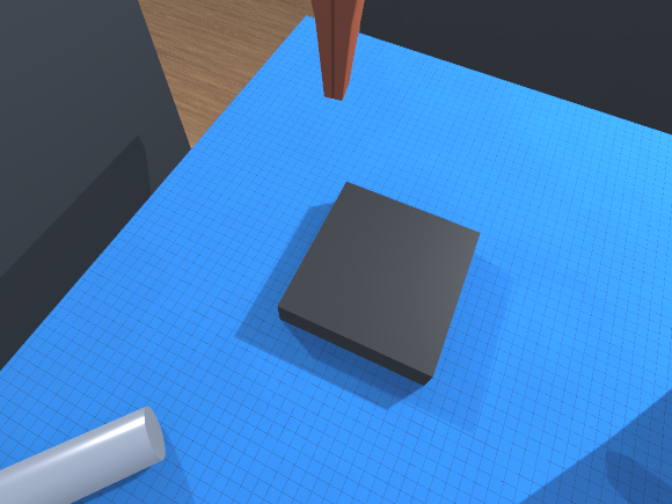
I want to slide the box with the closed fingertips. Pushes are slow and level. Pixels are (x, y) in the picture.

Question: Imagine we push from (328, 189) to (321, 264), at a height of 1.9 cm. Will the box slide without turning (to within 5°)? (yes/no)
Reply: no
